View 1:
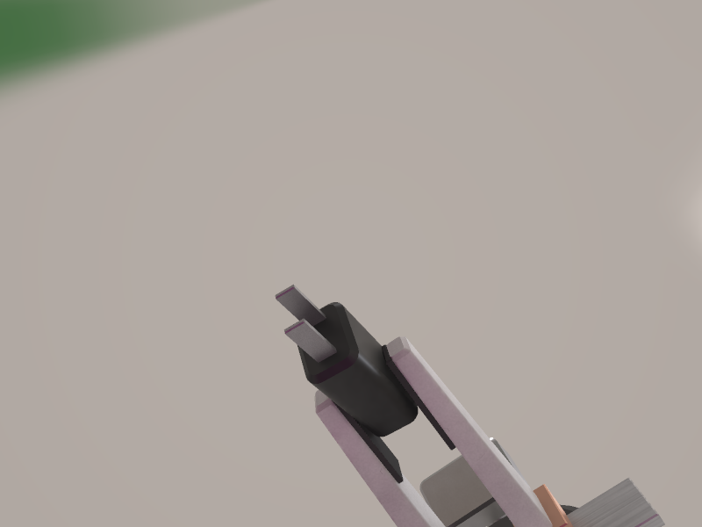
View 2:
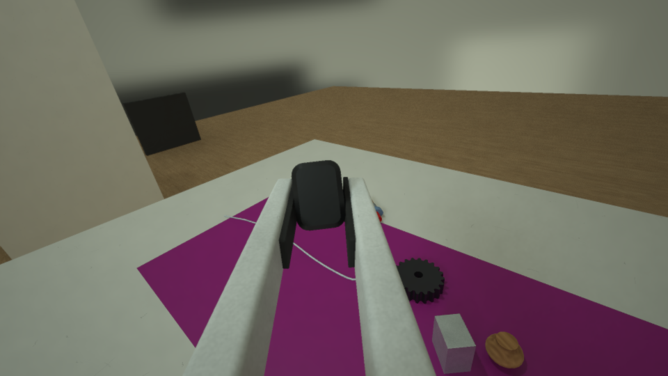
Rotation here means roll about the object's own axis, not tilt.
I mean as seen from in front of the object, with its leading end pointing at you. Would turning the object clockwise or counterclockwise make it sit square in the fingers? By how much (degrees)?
counterclockwise, 5.7 degrees
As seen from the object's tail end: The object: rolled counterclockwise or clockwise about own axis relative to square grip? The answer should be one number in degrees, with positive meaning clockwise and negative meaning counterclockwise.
-5.7
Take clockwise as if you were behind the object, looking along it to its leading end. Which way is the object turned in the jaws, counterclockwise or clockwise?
counterclockwise
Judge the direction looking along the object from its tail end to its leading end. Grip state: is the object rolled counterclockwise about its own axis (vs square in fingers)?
yes
